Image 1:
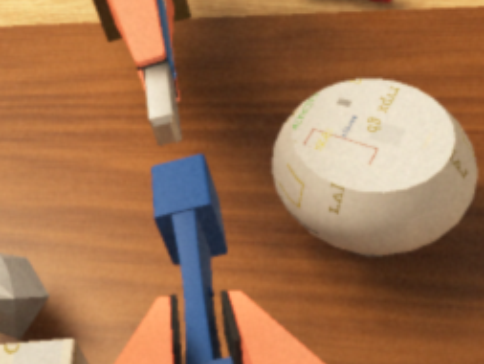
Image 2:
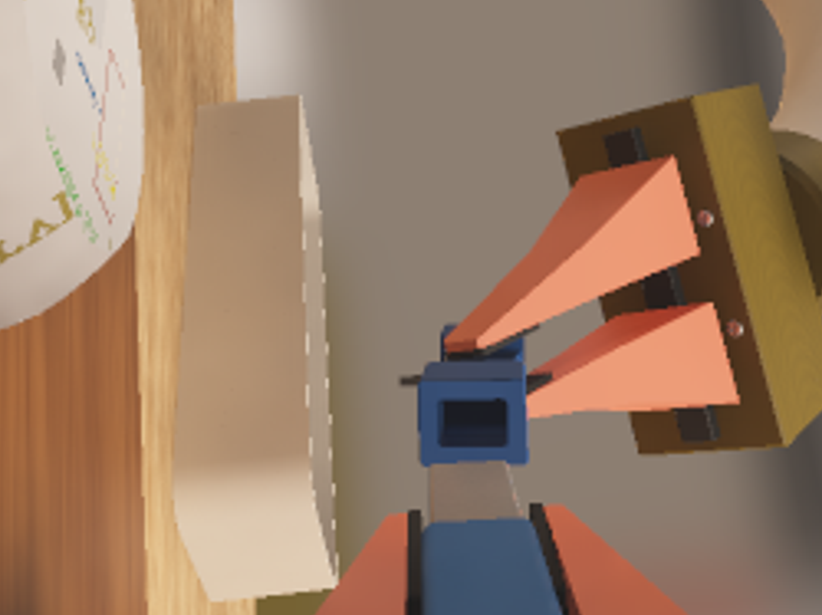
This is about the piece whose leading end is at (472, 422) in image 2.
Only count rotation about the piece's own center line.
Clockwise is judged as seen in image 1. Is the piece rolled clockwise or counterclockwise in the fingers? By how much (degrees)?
12° counterclockwise

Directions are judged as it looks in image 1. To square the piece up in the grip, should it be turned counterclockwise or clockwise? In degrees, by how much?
12° clockwise
